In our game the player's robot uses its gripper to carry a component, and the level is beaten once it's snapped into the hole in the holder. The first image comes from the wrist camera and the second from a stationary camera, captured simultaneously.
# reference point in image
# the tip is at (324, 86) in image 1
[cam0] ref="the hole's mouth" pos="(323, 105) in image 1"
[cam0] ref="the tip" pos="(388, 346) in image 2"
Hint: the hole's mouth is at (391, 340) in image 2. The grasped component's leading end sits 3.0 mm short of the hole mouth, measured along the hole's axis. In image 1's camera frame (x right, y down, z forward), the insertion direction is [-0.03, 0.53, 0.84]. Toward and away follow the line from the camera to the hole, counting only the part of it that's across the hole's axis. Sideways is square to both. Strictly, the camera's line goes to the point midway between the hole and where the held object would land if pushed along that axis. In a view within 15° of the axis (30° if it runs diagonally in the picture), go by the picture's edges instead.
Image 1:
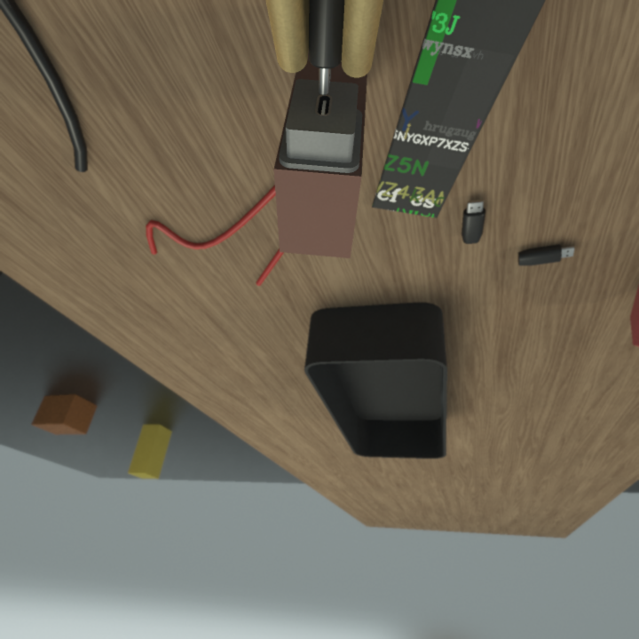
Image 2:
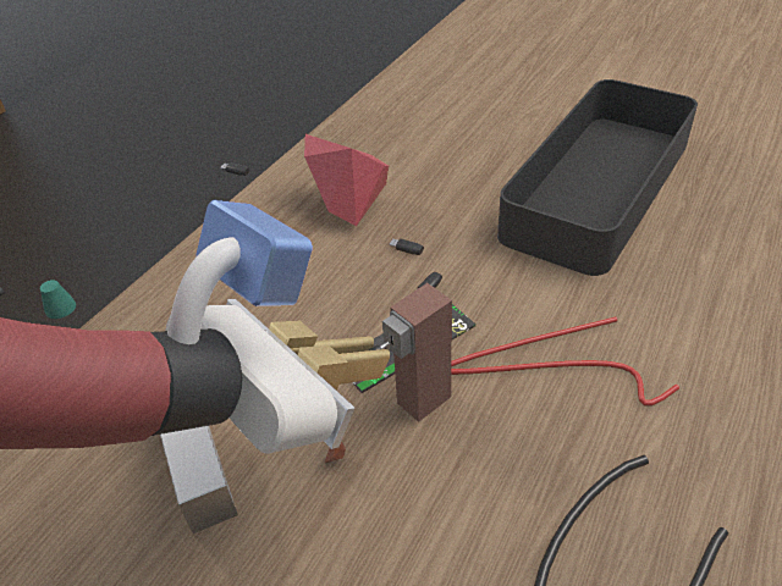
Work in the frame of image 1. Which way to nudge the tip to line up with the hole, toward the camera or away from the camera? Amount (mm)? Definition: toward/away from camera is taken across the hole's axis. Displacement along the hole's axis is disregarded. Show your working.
Image 1: tip at (324, 86), hole at (323, 105)
Image 2: tip at (388, 346), hole at (391, 340)
Let g be the gap along the axis, d the offset away from image 1's camera, and s the offset to the right in image 1
s ≈ 0.0 mm
In image 1 it looks 4.2 mm out along the axis: 0.86 g + 0.51 d = 4.2
In image 2 it looks 2.0 mm across the axis (down is positive): 0.64 d - 0.77 s = 2.0
Solving: g = 3.0 mm, d = 3.1 mm
So: 3.1 mm toward
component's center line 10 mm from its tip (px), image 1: (326, 42)
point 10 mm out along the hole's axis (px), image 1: (325, 63)
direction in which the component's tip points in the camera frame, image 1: [-0.03, 0.53, 0.84]
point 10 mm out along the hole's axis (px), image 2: (379, 348)
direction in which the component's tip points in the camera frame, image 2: [0.74, -0.48, 0.46]
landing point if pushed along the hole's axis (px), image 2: (392, 343)
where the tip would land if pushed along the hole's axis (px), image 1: (324, 98)
